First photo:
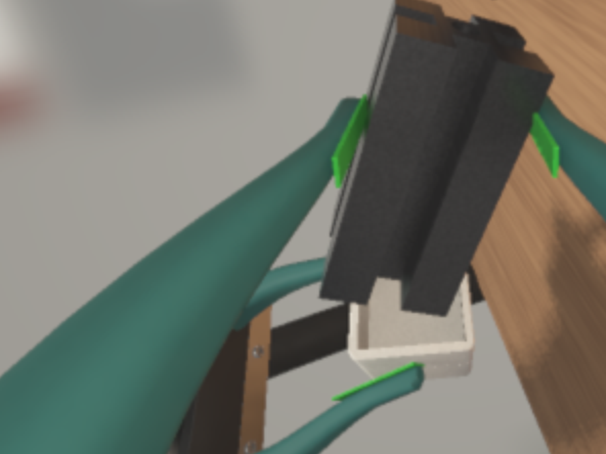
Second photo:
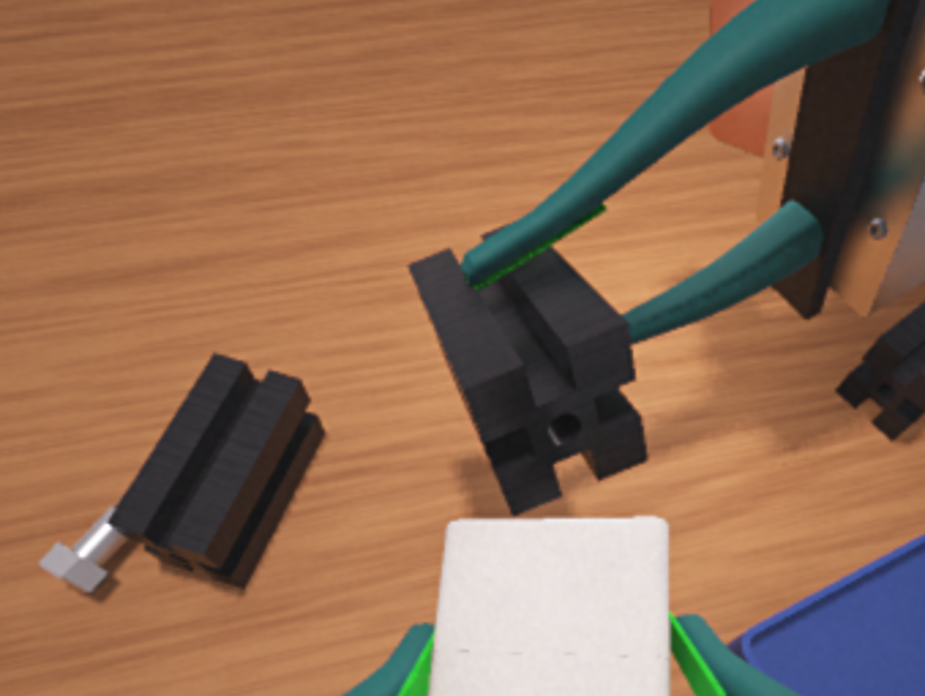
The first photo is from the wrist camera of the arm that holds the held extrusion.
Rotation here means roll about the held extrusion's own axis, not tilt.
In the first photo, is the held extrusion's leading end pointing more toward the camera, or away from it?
Away
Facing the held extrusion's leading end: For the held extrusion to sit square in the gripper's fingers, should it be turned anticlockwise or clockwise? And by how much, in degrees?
Anticlockwise, 5°
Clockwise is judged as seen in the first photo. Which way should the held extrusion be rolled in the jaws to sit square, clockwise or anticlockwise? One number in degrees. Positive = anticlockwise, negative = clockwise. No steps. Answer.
-5
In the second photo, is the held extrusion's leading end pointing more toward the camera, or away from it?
Toward
